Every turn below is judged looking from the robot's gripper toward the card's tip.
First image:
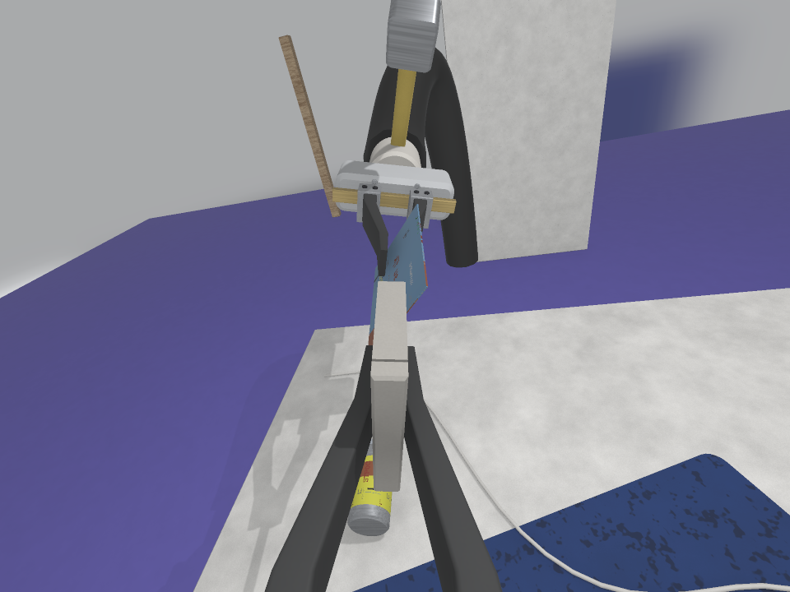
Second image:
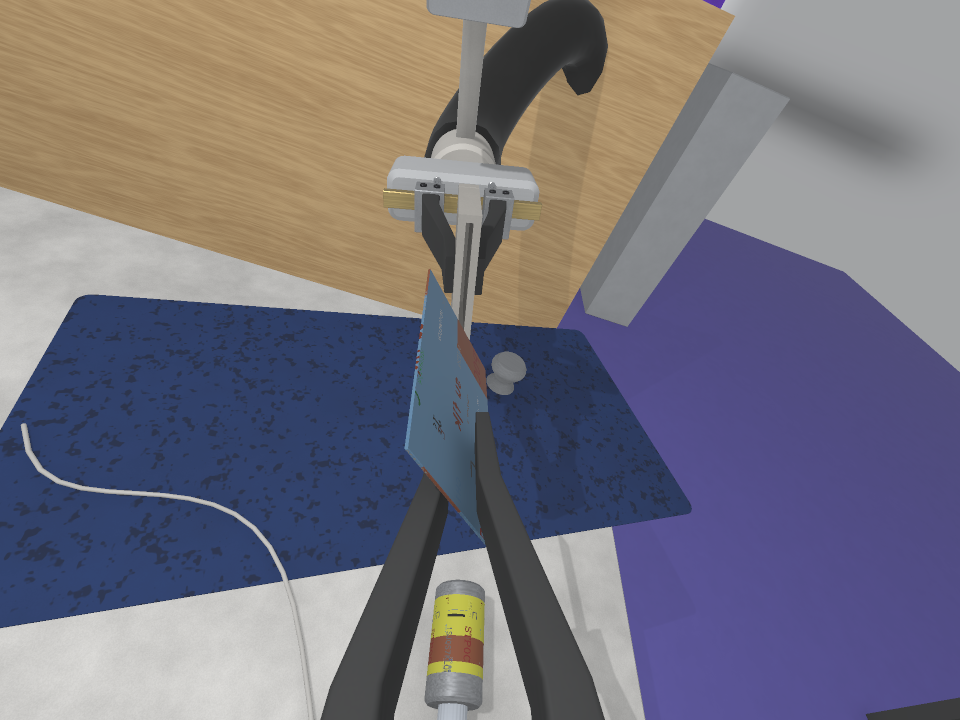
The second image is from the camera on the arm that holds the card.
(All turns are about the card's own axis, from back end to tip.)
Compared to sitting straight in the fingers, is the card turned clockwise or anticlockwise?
Anticlockwise
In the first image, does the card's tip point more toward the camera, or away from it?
Toward
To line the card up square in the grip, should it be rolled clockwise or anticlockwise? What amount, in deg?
24° clockwise
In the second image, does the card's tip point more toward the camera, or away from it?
Away
